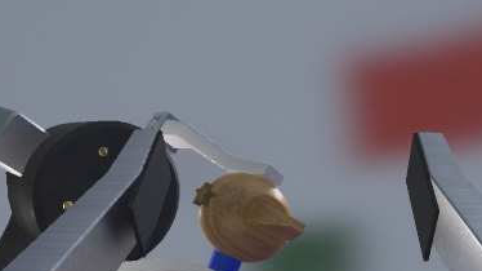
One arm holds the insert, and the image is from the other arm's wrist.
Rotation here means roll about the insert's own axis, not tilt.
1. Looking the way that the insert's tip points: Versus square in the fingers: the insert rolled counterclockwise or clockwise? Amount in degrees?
6° clockwise
